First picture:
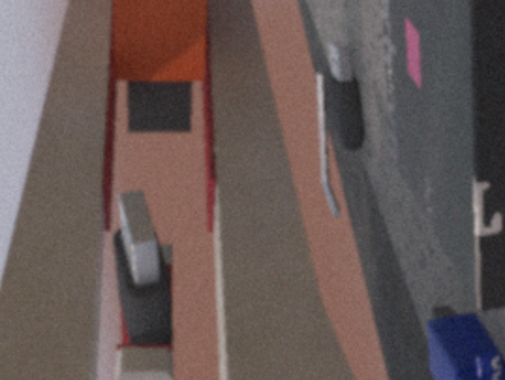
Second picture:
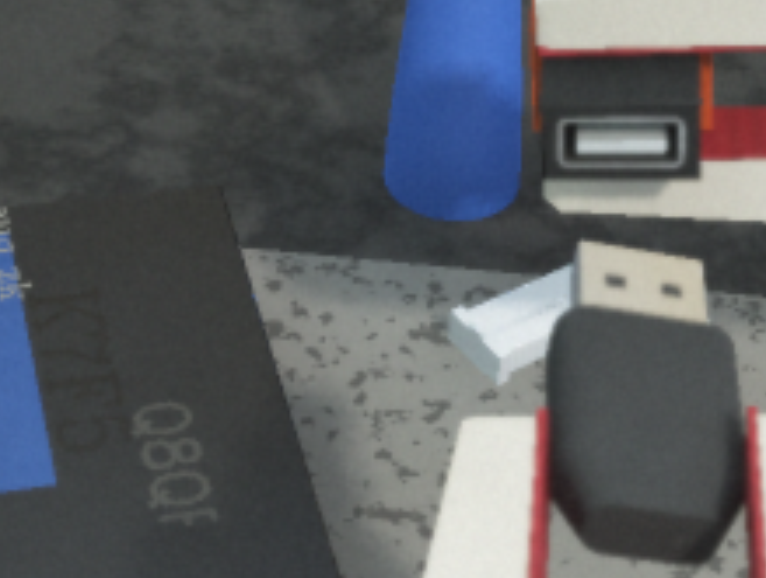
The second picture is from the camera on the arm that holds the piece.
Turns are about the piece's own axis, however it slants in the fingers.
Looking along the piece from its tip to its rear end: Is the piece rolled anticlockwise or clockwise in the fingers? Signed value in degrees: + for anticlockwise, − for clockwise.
13.6

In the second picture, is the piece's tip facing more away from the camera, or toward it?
Away
